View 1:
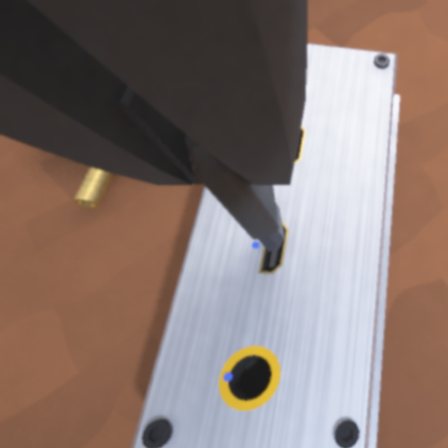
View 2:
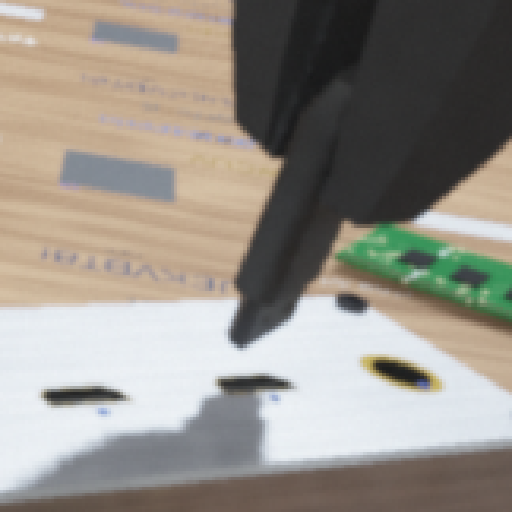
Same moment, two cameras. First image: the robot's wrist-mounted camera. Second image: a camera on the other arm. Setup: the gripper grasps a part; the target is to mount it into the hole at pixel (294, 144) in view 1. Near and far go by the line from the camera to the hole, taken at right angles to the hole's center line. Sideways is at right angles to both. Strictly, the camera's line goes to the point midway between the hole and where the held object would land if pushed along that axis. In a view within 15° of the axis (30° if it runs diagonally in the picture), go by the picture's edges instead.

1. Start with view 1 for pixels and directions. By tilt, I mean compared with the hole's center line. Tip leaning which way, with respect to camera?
Toward the camera.
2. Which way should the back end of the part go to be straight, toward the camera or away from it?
Toward the camera, by 12°.
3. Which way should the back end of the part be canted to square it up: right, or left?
It should be canted right.
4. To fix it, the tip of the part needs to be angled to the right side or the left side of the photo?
It needs to be angled to the left side.
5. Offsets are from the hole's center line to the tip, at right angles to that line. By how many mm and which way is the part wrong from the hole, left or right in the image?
12.2 mm left
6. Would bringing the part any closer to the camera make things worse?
Yes
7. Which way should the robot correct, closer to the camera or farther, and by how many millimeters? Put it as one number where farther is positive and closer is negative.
+27.9 mm
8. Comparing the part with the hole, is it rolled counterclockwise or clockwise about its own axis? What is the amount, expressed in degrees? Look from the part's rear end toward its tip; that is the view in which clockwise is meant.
counterclockwise, 19°
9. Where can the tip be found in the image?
[274, 226]
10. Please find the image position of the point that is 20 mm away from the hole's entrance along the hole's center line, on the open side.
[286, 110]
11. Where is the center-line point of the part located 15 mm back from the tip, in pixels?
[253, 199]
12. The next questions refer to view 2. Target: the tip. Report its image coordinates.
[255, 328]
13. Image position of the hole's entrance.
[83, 395]
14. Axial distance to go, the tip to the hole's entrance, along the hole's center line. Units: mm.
9.4 mm
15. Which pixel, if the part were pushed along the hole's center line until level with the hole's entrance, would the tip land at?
[236, 382]
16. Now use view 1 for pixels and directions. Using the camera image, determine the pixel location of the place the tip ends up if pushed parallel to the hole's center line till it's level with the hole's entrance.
[279, 236]
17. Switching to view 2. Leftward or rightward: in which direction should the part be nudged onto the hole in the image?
Leftward
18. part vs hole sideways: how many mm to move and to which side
21.4 mm, left
